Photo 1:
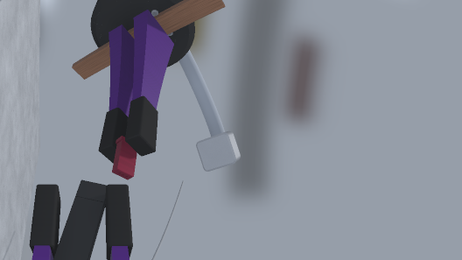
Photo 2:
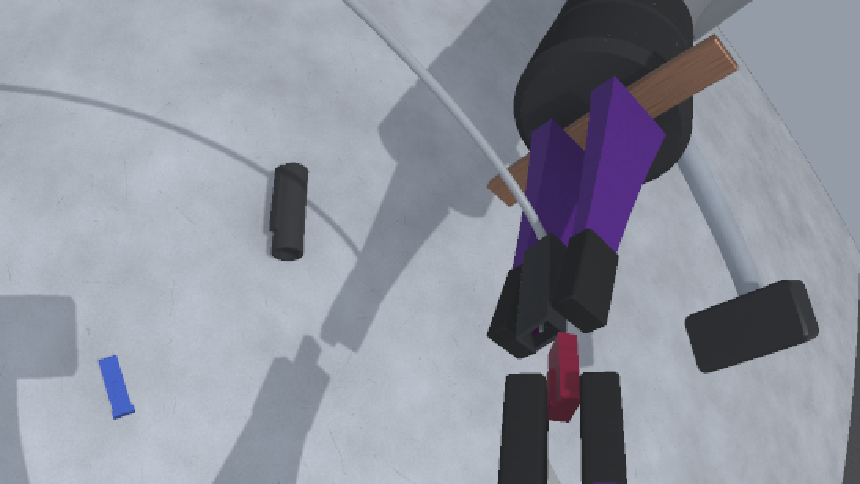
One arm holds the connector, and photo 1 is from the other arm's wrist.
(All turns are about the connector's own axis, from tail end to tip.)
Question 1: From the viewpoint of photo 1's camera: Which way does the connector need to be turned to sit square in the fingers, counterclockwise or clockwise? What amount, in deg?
Clockwise, 18°

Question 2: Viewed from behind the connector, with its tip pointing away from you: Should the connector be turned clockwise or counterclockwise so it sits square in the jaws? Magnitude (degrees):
Counterclockwise, 18°
